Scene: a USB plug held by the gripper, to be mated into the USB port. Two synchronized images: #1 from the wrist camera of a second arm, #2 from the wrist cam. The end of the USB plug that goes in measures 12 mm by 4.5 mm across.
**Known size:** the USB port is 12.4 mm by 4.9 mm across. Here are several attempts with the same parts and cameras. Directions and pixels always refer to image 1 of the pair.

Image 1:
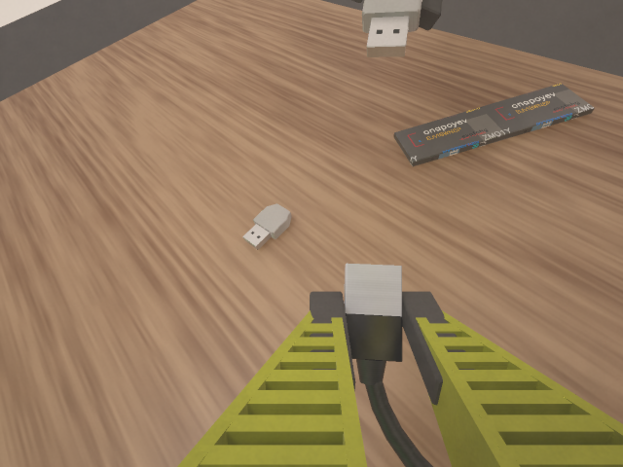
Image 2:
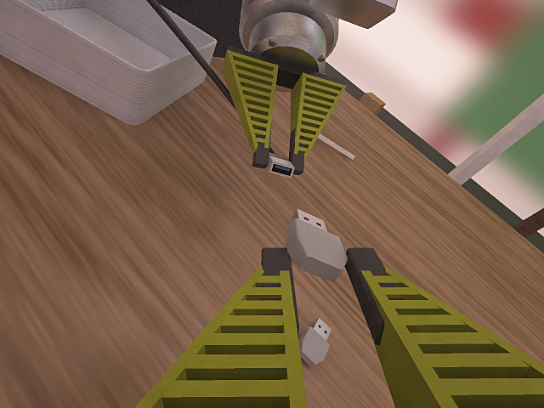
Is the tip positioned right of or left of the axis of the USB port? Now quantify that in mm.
Right, 3.5 mm
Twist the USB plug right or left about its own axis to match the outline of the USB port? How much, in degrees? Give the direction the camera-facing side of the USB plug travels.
Right, 8°
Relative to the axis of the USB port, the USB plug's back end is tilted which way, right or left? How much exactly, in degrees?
Right, 7°
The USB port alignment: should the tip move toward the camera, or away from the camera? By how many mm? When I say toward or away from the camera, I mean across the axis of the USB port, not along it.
Away, 0.2 mm
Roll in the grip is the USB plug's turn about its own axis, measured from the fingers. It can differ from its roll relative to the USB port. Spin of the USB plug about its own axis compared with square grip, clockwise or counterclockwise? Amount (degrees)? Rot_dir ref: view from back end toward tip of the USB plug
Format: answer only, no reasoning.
Clockwise, 26°
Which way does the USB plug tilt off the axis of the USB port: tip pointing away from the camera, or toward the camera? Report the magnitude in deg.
Toward, 5°

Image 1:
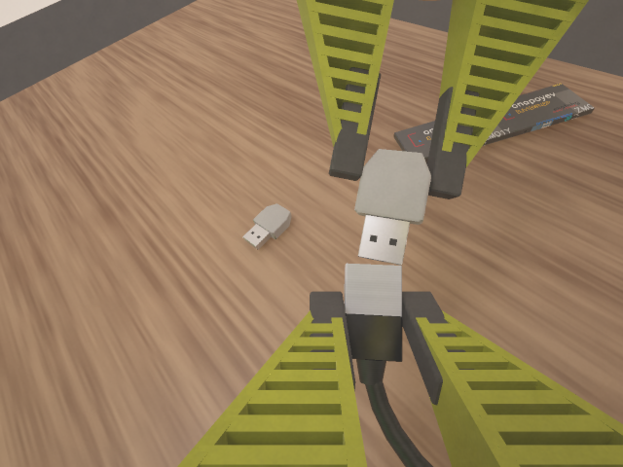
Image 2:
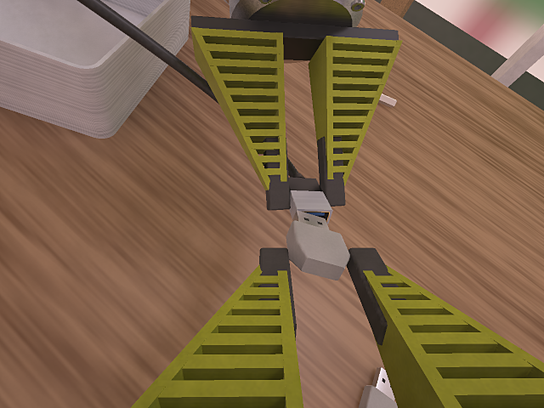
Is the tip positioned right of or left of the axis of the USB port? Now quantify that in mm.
Right, 2.1 mm
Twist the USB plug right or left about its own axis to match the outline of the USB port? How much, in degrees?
Right, 12°
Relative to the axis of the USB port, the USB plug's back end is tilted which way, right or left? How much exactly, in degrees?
Right, 10°
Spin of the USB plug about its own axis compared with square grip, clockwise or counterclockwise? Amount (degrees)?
Clockwise, 18°
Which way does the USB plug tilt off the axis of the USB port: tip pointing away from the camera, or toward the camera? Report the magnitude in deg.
Away, 9°
